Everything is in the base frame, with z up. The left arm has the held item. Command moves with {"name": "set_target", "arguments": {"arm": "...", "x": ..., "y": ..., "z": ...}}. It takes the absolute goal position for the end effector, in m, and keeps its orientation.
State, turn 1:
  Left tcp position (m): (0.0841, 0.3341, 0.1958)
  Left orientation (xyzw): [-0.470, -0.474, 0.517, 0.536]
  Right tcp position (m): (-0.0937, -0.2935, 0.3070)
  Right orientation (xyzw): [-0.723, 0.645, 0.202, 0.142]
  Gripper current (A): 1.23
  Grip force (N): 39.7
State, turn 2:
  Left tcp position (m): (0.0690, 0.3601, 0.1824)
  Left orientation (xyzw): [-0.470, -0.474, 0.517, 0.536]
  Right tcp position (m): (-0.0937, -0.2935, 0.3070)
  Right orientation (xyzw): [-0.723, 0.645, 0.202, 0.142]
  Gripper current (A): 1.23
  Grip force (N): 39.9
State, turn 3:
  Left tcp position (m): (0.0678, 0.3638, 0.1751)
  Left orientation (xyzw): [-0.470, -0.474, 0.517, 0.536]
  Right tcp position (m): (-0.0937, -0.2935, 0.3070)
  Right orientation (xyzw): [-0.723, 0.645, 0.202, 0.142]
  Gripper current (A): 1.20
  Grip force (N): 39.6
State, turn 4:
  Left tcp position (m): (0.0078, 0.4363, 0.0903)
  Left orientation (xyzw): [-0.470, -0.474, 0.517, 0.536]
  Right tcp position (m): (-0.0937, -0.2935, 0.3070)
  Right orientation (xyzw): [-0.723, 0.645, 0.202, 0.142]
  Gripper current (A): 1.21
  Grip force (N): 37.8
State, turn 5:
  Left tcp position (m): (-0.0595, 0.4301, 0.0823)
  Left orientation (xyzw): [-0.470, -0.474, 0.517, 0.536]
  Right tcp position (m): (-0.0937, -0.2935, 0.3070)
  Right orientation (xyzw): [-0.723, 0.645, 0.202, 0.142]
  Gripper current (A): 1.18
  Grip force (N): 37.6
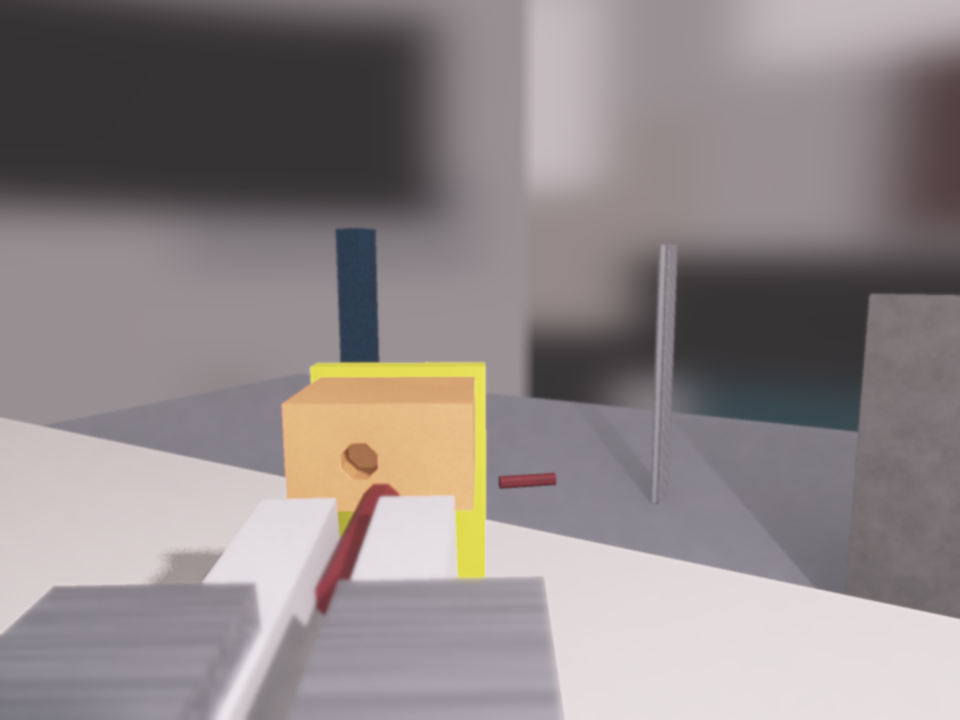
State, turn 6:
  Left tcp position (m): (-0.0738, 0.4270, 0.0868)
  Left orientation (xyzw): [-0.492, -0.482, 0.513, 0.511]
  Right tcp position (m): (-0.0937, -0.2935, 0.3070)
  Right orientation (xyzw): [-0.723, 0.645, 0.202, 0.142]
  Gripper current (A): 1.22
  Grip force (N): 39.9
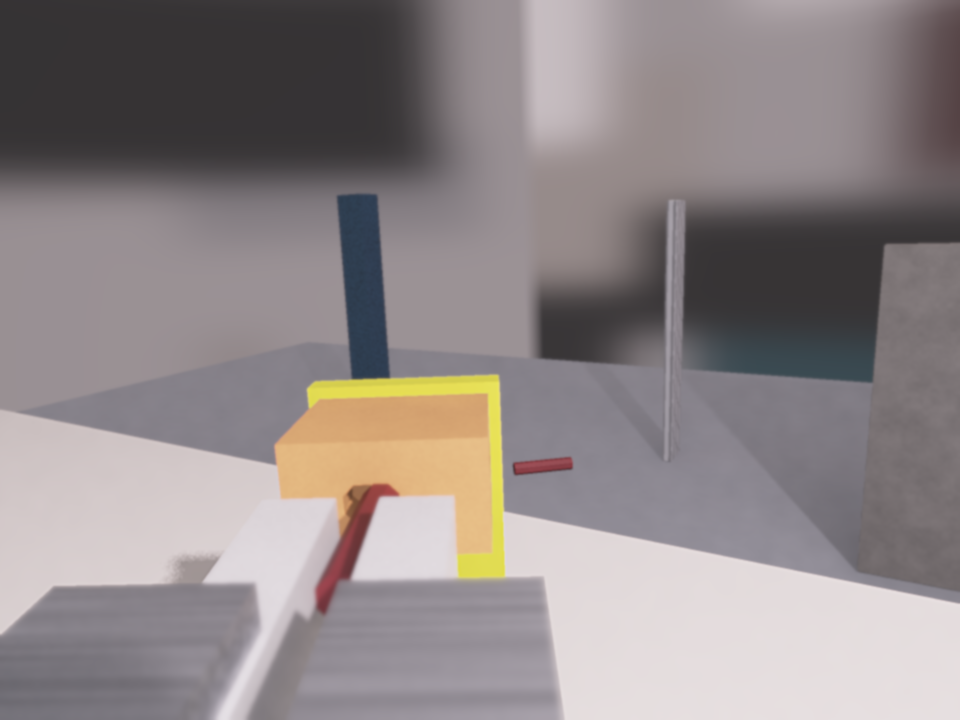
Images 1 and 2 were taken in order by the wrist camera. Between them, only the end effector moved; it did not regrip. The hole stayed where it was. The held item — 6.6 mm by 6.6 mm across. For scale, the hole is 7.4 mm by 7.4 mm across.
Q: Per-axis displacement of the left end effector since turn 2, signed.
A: (-0.1428, 0.0669, -0.0956)
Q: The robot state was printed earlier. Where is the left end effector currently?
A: (-0.0738, 0.4270, 0.0868)
